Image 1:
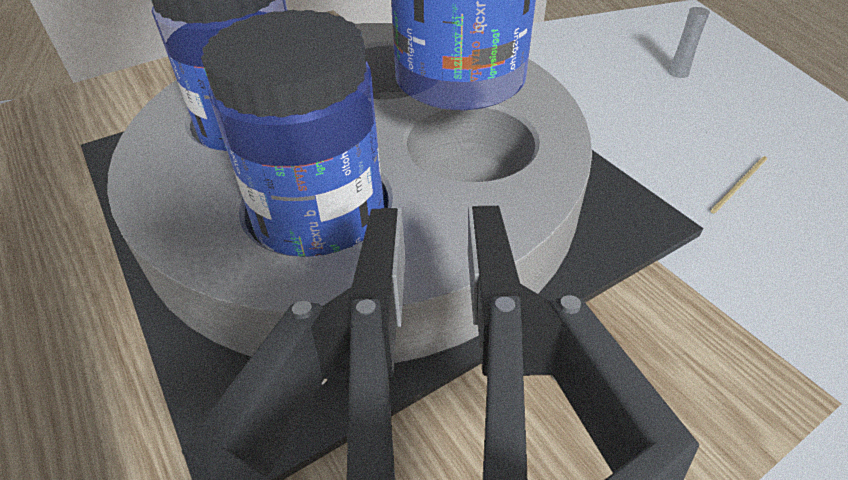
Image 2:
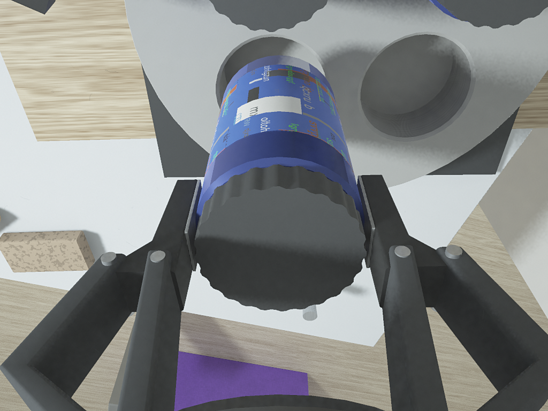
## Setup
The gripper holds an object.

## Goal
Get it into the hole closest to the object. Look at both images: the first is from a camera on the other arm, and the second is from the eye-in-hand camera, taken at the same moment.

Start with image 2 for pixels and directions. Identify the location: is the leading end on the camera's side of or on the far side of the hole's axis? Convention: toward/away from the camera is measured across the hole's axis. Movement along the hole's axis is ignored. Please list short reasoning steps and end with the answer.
Image 2: leading end at [278, 110], hole at [272, 93]
Image 1: leading end at [460, 76], hole at [470, 138]
Let g be the gap along the axis, d the offset away from image 2's camera, and s the offset to the right in image 2
s ≈ 3.3 mm
In image 2 it looks 8.9 mm out along the axis: 0.4 g + 0.92 d - 0.01 s = 8.9
In image 1 it looks 28.2 mm out along the axis: 0.81 g + 0.34 d + 0.47 s = 28.2
Solving: g = 35.3 mm, d = -5.6 mm
Answer: Camera's side
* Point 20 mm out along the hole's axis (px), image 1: [472, 104]
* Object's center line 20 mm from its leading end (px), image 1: [461, 35]
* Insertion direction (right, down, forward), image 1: [0.02, 0.70, 0.72]
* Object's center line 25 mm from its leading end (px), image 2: [278, 132]
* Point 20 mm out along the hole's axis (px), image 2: [272, 107]
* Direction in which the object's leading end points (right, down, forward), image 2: [0.01, -0.61, 0.79]
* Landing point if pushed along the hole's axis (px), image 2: [278, 84]
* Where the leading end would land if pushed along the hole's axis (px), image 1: [458, 138]
